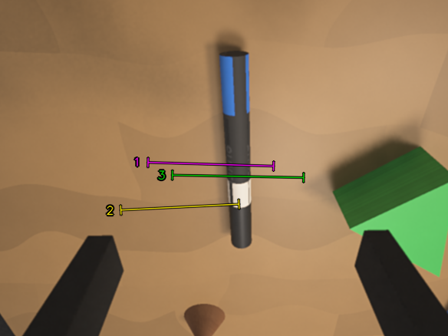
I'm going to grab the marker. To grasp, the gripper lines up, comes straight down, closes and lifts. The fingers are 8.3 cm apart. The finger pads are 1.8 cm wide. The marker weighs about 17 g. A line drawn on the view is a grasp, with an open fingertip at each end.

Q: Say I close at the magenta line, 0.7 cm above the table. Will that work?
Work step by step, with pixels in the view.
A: Open fingertips: (148, 162) and (273, 166)
Way in: clear.
The fingers overlap it by 0.9 cm from their tips.
Width at the pads: 1.5 cm
Once gripped, the pads press on it head-on.
Weight: about 17 g
Center of mass: (238, 164), 0.1 cm horizontally from the middle of where it's gripped
The pads can hold that.
Answer: Yes
